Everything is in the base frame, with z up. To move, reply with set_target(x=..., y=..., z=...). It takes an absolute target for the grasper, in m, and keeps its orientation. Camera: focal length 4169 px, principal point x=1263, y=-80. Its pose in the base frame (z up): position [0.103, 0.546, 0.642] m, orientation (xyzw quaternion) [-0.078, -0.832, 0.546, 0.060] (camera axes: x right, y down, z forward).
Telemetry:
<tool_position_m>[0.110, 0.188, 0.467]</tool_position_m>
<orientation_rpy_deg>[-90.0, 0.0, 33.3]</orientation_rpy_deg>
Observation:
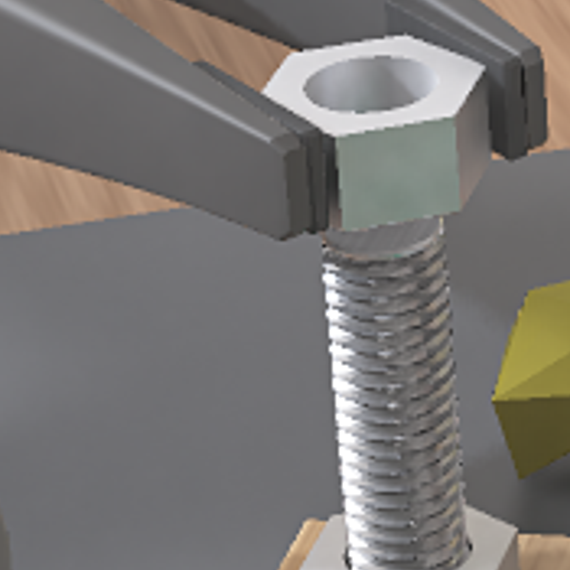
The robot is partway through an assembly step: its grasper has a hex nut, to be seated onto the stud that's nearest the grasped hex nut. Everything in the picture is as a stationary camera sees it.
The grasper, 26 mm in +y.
set_target(x=0.110, y=0.214, z=0.467)

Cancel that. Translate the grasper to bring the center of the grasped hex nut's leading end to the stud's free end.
set_target(x=0.110, y=0.188, z=0.462)
